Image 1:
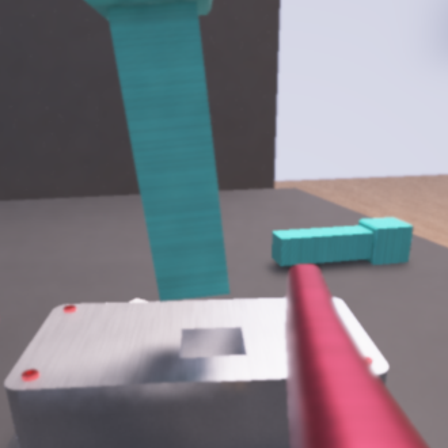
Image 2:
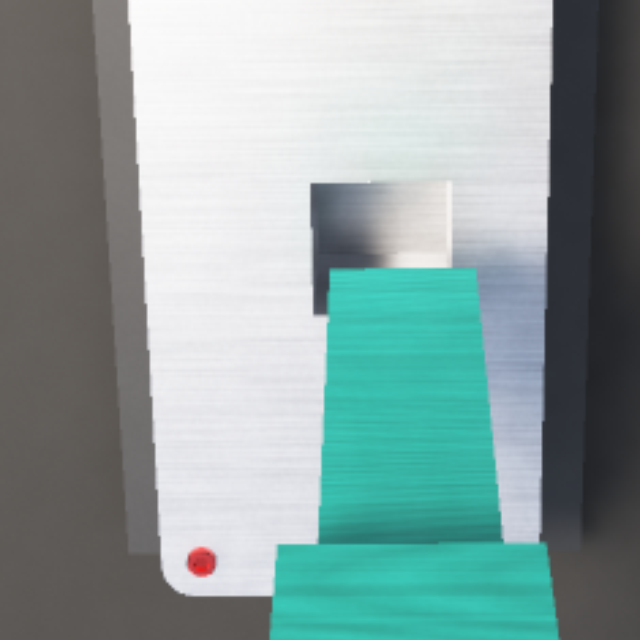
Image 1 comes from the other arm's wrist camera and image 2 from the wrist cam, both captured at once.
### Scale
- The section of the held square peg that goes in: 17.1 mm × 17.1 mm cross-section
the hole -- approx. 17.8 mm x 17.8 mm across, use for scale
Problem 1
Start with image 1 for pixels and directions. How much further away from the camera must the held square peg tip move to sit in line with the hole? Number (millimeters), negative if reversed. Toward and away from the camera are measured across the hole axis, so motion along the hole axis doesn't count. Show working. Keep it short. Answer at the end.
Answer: Image 1: leading end at (195, 285), hole at (212, 341)
Image 2: leading end at (403, 333), hole at (381, 249)
Let g be the gap along the axis, d the offset away from image 1's camera, and s the offset to the right in image 1
s ≈ -4.2 mm
In image 1 it looks 14.5 mm out along the axis: 0.89 g + 0.46 d + 0.01 s = 14.5
In image 2 it looks 2.5 mm across the axis (right is positive): -1.0 d - 0.01 s = 2.5
Solving: g = 17.6 mm, d = -2.5 mm
Answer: 2.5
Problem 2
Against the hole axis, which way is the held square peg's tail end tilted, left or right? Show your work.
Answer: Leading end at (195, 285)
50 mm back along its center line: (164, 71)
If it were straight, that would be at (187, 71)
The difference has a component of 23.7 px left
At about 4.65 px/mm, that's 23.7 / 4.65 = 5.1 mm
Its tail end leans asin(5.1 / 50) = 6° that way, so its leading end points right
Answer: Left
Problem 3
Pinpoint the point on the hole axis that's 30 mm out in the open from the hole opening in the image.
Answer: (210, 236)
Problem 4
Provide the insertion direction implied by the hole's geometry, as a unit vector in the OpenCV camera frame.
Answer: [-0.02, 0.92, 0.40]
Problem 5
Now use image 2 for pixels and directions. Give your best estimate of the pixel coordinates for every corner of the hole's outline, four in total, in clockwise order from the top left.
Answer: (310, 183), (452, 181), (451, 314), (313, 316)
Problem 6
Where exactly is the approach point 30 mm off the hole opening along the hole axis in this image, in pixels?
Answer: (381, 340)
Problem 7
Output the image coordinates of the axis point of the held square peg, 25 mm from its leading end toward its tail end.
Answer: (405, 441)
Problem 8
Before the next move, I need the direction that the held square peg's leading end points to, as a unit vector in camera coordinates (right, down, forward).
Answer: [0.01, -0.48, 0.88]
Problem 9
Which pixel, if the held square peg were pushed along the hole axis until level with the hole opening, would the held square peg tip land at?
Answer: (401, 280)
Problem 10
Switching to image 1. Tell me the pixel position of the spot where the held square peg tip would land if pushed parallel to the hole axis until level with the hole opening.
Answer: (197, 345)
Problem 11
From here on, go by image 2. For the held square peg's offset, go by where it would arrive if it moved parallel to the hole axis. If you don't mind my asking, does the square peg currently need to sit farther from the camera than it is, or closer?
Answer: closer
